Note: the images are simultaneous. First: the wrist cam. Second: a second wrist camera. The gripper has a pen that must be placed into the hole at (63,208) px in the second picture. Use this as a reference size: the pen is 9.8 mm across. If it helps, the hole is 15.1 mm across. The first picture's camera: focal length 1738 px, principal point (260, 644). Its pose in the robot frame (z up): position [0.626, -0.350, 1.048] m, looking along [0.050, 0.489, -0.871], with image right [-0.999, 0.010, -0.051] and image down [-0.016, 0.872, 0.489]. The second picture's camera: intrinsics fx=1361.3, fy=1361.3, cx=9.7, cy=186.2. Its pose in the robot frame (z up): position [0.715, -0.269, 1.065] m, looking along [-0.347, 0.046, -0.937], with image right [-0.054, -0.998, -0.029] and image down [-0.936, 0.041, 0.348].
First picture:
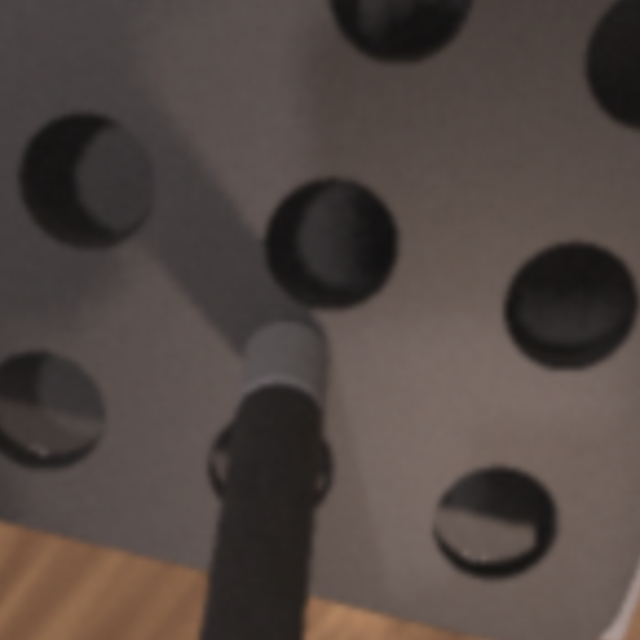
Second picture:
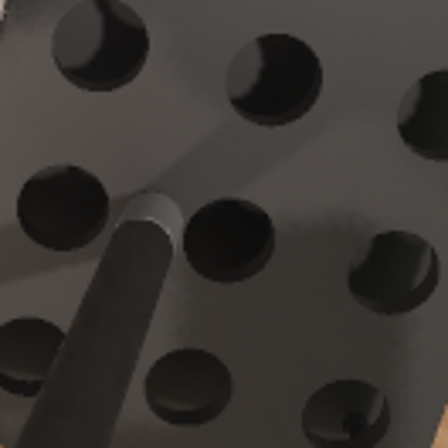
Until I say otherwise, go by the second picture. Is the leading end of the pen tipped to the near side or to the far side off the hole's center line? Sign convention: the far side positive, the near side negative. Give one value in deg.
3

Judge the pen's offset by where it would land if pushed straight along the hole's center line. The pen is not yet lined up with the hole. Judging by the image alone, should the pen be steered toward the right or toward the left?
Toward the left

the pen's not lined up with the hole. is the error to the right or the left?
to the right

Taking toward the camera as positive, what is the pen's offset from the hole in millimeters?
-3.1 mm

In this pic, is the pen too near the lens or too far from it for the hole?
Too far

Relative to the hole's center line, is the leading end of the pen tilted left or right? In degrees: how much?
right, 12°

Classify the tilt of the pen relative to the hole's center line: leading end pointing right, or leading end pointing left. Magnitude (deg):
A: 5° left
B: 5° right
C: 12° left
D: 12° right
D

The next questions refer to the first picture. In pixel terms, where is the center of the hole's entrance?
(271, 468)

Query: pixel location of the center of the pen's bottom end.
(287, 354)

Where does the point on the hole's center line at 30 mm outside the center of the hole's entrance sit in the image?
(257, 585)

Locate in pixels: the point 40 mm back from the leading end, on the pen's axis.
(259, 574)

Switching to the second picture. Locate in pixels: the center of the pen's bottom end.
(153, 218)

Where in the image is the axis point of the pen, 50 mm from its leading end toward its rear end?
(100, 351)

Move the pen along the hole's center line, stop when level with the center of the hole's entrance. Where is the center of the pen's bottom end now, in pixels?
(152, 216)

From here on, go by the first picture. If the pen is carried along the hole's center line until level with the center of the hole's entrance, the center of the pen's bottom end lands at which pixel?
(288, 351)
